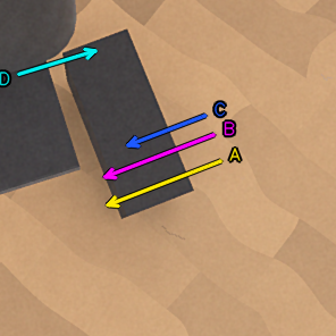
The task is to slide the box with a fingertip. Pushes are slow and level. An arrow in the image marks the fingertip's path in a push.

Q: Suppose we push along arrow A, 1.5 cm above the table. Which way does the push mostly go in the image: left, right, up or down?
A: left

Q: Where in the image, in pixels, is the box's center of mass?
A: (124, 130)

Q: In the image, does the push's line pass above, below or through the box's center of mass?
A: Below it

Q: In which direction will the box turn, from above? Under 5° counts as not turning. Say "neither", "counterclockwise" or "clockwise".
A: clockwise
